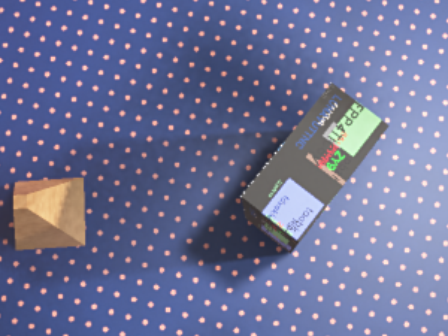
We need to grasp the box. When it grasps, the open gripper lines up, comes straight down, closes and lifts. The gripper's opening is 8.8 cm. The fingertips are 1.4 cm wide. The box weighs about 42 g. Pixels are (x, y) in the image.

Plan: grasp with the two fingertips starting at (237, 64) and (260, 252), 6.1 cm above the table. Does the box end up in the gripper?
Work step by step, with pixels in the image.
Way in: clear.
The fingers overlap it by 2.6 cm from their tips.
They meet a corner or a slope.
That's too steep for friction to hold.
Answer: No.
